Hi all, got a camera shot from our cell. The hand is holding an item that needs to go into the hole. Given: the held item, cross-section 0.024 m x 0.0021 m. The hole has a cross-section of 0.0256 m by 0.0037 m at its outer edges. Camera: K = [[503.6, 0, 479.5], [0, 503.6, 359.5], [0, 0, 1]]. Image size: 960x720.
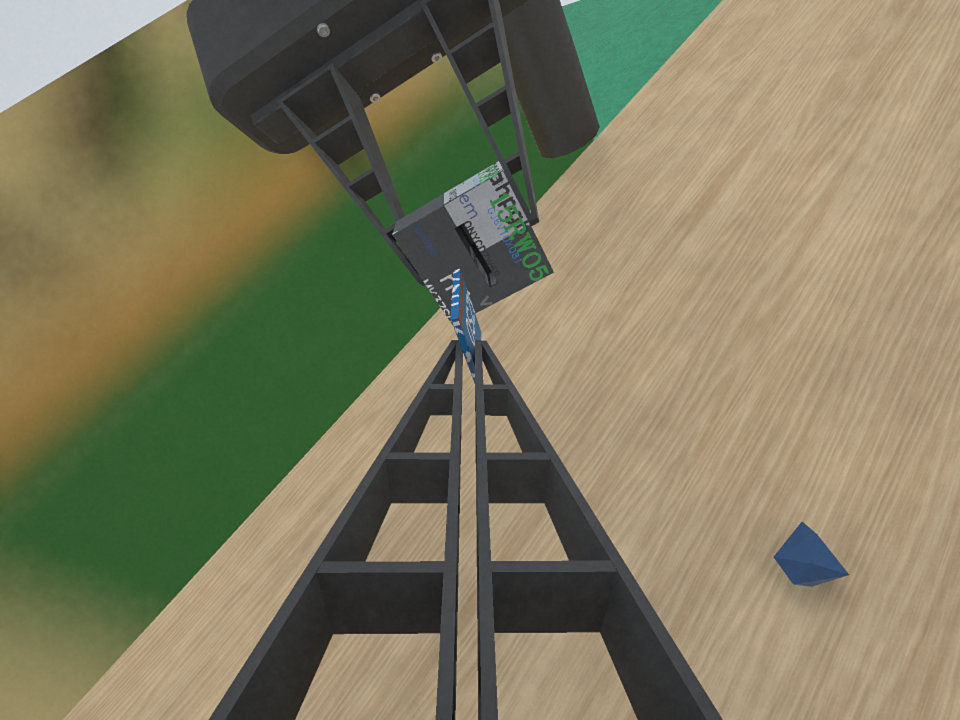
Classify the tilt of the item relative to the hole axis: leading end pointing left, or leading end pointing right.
right
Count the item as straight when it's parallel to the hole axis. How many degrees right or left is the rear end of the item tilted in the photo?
2.6° left.
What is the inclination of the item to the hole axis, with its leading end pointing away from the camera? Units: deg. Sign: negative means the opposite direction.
-1.6
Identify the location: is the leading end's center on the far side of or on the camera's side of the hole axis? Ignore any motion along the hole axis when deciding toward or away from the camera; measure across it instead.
far side
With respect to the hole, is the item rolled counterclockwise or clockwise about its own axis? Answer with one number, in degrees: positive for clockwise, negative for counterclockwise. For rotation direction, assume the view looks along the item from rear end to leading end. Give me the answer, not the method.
12.3
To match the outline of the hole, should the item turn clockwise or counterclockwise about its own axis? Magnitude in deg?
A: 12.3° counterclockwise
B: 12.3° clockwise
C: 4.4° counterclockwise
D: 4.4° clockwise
A
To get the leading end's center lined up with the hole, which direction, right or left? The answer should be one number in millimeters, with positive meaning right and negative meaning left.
4.8
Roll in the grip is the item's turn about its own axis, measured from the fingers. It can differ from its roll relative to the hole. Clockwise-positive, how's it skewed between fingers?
-17.3°
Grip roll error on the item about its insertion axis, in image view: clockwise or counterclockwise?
counterclockwise
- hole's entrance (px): (477,256)
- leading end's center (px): (468,302)
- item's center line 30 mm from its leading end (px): (467,350)
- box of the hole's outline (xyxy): [454, 222, 498, 288]
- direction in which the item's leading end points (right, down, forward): [-0.02, -0.55, 0.83]
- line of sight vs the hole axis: 20.2°
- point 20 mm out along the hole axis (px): (480,278)
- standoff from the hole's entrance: 19.4 mm
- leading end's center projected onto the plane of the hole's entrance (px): (466,279)
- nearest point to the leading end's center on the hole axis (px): (480,277)
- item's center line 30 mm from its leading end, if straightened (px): (472,347)
